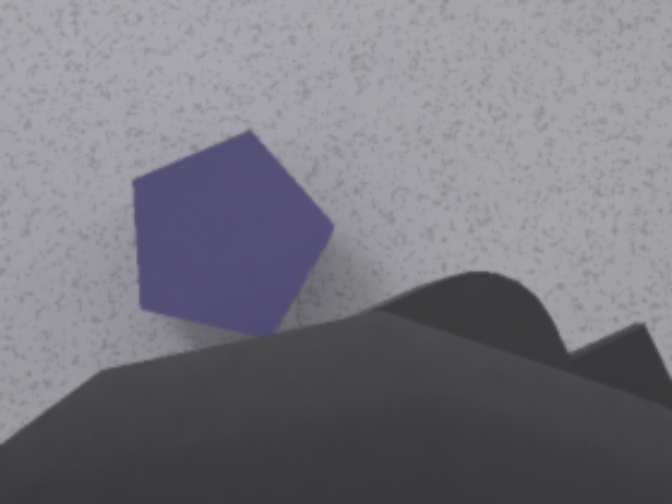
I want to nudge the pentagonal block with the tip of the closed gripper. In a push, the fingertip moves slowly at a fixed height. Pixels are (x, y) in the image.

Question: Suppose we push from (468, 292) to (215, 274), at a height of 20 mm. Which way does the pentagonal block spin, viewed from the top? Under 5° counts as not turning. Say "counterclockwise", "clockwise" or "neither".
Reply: clockwise
